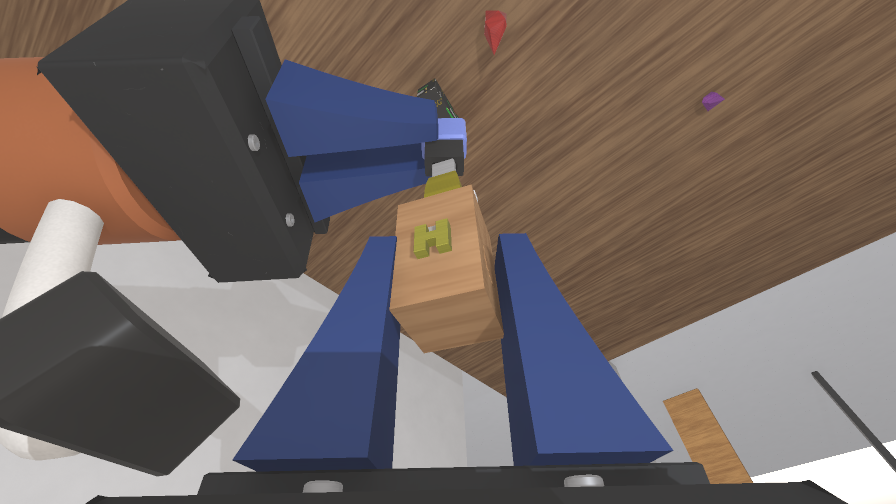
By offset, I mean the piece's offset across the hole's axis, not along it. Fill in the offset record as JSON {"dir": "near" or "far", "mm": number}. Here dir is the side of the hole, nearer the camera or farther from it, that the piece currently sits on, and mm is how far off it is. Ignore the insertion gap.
{"dir": "near", "mm": 2.0}

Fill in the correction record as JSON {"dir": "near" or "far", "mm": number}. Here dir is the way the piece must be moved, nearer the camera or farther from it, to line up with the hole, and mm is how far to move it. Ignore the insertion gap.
{"dir": "far", "mm": 2.0}

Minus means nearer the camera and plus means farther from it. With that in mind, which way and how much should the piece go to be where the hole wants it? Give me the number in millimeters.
+2.0 mm

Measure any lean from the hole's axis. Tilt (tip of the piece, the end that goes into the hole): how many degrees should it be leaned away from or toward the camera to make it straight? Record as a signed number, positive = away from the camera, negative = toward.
-3°

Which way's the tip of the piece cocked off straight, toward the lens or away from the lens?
Away

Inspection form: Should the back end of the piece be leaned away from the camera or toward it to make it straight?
The back end should be leaned 3° away from the camera.

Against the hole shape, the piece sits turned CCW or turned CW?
CCW

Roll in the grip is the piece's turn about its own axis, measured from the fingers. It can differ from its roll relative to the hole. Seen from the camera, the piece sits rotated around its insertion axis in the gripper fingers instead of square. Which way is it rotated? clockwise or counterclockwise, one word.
counterclockwise

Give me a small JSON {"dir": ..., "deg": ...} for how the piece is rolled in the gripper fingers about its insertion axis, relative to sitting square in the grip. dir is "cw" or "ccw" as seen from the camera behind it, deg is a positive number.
{"dir": "ccw", "deg": 17}

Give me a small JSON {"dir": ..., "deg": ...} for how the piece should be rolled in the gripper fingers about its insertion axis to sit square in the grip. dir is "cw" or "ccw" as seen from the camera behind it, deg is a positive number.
{"dir": "cw", "deg": 17}
